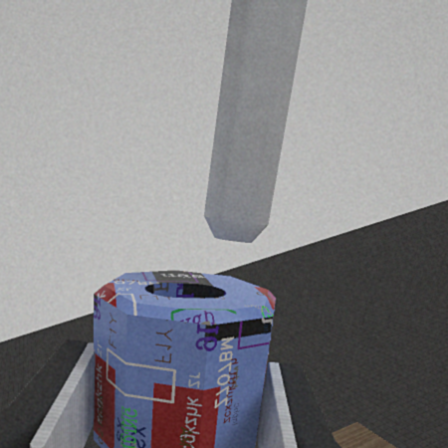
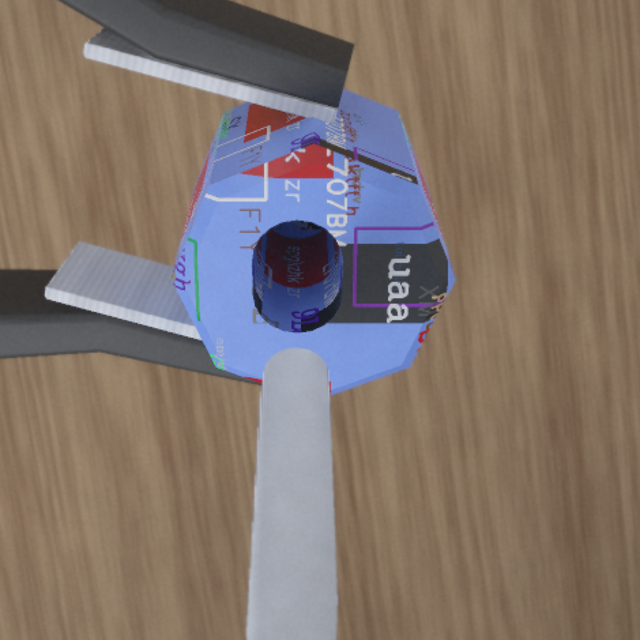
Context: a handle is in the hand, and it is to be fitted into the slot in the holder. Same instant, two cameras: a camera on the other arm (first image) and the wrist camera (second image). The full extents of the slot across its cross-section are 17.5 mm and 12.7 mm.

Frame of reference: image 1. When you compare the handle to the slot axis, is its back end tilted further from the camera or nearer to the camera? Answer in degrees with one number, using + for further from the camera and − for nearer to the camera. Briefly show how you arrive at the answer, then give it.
If it were straight, the handle would be seen about 82° from end-on
It's seen about 83° from end-on
Its back end leans 83 - 82 = 1° further from the camera, so its leading end points nearer to the camera
=> +1
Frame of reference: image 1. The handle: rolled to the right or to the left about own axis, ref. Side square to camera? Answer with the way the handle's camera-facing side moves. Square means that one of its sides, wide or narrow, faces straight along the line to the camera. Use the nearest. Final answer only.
right
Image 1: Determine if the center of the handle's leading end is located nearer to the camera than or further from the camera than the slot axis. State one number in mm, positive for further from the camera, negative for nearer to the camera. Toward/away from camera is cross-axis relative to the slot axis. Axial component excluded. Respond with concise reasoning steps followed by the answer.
Image 1: leading end at (233, 239), slot at (185, 290)
Image 2: leading end at (294, 374), slot at (297, 277)
Let g be the gap along the axis, d the offset away from image 1's camera, and s the offset to the right in image 1
s ≈ 9.0 mm
In image 1 it looks 11.2 mm out along the axis: 0.97 g + 0.24 d - 0.01 s = 11.2
In image 2 it looks -0.4 mm across the axis (right is positive): 0.97 d - 0.24 s = -0.4
Solving: g = 11.2 mm, d = 1.8 mm
=> +1.8
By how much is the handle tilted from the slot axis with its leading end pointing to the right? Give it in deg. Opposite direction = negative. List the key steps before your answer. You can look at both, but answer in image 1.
Leading end at (233, 239)
30 mm back along its center line: (257, 77)
If it were straight, that would be at (249, 76)
The difference has a component of 8.3 px to the right
At about 5.35 px/mm, that's 8.3 / 5.35 = 1.6 mm
Its back end leans asin(1.6 / 30) = 3° that way, so its leading end points to the left
=> -3
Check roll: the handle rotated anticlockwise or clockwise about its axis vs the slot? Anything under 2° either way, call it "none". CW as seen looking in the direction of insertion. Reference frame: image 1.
clockwise
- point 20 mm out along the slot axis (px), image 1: (192, 191)
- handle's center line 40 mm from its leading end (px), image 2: (292, 586)
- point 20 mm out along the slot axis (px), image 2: (297, 346)
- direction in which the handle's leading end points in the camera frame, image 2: [0.00, -0.48, 0.88]
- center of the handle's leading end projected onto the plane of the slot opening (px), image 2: (294, 335)
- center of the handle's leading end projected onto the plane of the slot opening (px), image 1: (227, 291)
